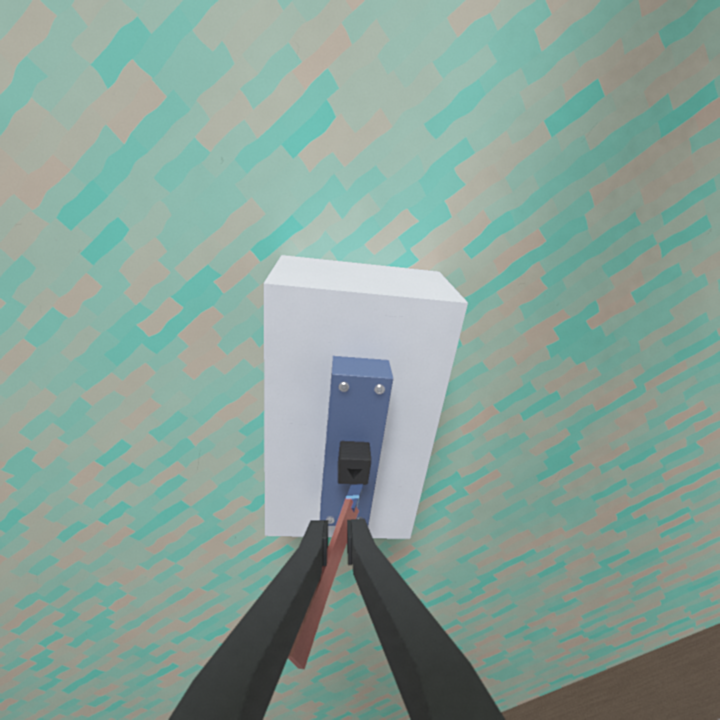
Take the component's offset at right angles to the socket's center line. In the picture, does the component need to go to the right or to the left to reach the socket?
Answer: It needs to go to the left.
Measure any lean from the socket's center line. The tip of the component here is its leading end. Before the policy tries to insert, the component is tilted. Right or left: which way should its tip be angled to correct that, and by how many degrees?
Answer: Left, 20 degrees
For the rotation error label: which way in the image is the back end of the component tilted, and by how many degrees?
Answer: Left, 20°
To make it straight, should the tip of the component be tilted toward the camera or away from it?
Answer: The tip should be tilted 6° away from the camera.
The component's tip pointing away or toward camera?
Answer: toward
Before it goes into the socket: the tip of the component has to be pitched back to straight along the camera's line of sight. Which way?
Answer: Away from the lens
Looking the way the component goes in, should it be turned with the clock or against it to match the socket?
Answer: With it
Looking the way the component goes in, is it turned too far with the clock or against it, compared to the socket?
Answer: Against it
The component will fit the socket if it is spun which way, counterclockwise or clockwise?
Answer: clockwise
